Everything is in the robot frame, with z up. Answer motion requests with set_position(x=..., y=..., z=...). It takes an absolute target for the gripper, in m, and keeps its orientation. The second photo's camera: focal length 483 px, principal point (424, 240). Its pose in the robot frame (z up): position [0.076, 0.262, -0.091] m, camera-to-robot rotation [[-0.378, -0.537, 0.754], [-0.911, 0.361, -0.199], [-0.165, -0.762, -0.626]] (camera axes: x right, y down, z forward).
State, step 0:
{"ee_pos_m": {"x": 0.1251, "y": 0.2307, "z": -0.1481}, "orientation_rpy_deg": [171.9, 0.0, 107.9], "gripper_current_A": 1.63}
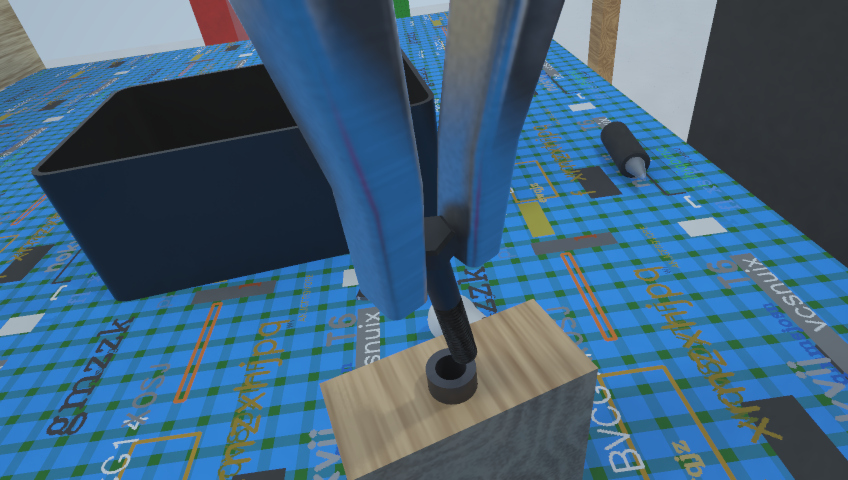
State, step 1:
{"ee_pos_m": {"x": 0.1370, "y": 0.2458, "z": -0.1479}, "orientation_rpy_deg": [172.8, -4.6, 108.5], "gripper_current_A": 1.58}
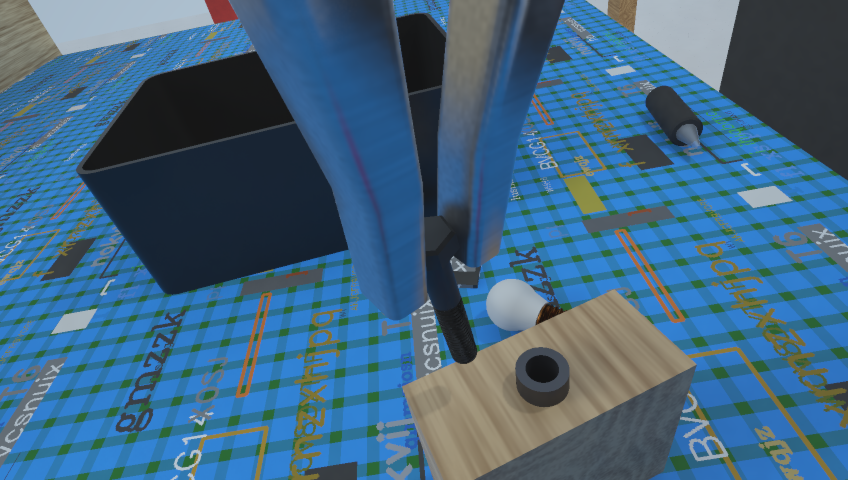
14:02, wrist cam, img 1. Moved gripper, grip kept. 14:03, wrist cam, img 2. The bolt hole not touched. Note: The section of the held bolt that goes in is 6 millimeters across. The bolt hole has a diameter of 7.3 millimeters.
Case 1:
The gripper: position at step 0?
{"x": 0.1251, "y": 0.2307, "z": -0.1481}
